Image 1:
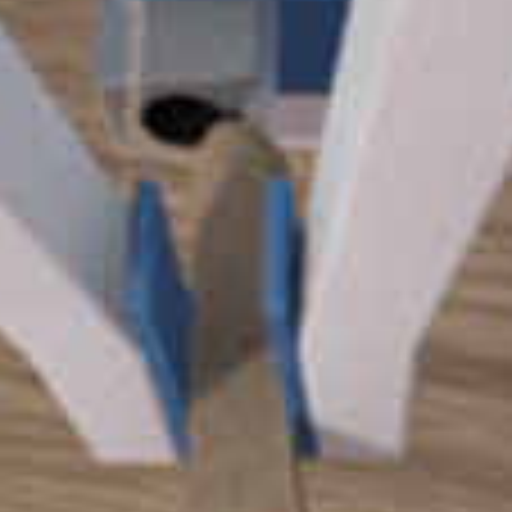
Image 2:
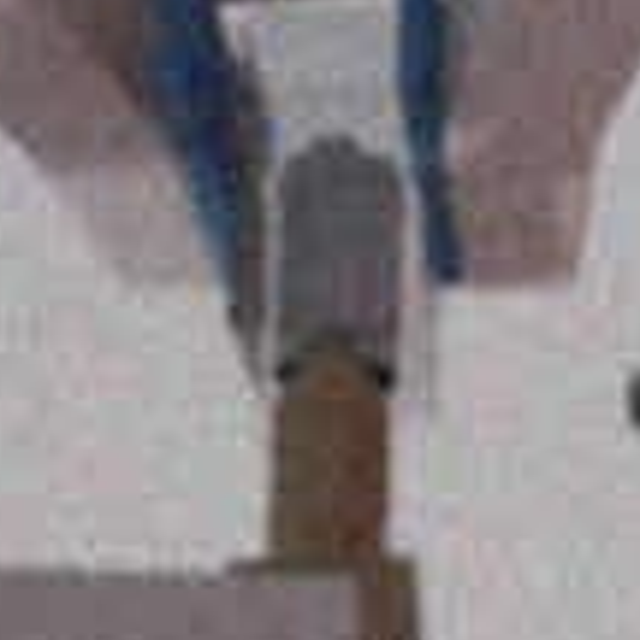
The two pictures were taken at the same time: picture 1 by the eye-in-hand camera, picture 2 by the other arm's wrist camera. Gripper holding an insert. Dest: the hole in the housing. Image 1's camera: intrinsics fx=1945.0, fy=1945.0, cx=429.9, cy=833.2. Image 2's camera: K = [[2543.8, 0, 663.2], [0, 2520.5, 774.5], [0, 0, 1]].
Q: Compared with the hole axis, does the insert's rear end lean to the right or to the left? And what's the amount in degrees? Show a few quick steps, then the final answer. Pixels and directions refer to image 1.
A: Tip at (232, 134)
30 mm back along its center line: (247, 437)
If it were straight, that would be at (220, 435)
The difference has a component of 26.9 px to the right
At about 11.54 px/mm, that's 26.9 / 11.54 = 2.3 mm
Its rear end leans asin(2.3 / 30) = 4° that way, so its tip points to the left
Answer: Right, 4 deg
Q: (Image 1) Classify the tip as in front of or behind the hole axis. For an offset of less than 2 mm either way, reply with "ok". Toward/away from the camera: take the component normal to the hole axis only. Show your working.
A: Image 1: tip at (232, 134), hole at (184, 121)
Image 2: tip at (332, 367), hole at (335, 378)
Let g be the gap along the axis, d the offset away from image 1's camera, and s the offset to the right in image 1
s ≈ 4.3 mm
In image 1 it looks 0.7 mm out along the axis: 0.82 g + 0.57 d - 0.01 s = 0.7
In image 2 it looks -0.3 mm across the axis (right is positive): 1.0 d + 0.08 s = -0.3
Solving: g = 1.4 mm, d = -0.6 mm
Answer: ok
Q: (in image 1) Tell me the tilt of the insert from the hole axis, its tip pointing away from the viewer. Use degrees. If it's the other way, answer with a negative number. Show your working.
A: If it were straight, the insert would be seen about 56° from end-on
It's seen about 56° from end-on
Its rear end leans 56 - 56 = 0°
Answer: 0
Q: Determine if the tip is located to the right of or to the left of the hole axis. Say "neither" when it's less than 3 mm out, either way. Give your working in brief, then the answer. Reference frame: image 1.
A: Tip at (232, 134), hole at (184, 121)
Gap along the axis ≈ 1.3 mm
Pushed straight in, it lands at (232, 122)
Its miss has a component of 48.0 px to the right
Scale that way ≈ 11.07 px/mm
Offset = 48.0 / 11.07 = 4.3 mm
Answer: Right
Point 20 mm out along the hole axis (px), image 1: (175, 318)
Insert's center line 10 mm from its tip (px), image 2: (329, 508)
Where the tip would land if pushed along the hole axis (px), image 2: (333, 349)
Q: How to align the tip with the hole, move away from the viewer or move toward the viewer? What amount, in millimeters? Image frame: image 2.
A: Away, 4.4 mm
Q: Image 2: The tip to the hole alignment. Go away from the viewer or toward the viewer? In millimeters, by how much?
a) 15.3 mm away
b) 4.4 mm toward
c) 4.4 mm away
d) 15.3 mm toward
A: c
